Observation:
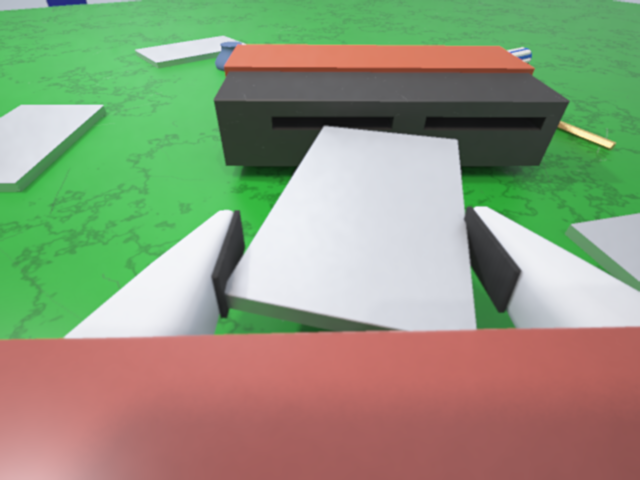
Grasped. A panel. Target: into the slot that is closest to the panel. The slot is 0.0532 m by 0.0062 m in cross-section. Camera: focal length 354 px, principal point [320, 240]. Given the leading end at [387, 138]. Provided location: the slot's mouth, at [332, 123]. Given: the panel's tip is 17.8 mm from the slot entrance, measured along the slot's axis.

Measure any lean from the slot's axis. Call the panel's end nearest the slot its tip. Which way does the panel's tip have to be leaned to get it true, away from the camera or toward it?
Toward
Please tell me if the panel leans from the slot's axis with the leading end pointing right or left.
right
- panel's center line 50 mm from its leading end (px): [369, 208]
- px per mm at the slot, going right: 2.3
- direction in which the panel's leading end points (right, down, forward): [0.25, -0.62, 0.74]
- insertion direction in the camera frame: [-0.02, -0.66, 0.75]
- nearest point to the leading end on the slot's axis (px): [334, 141]
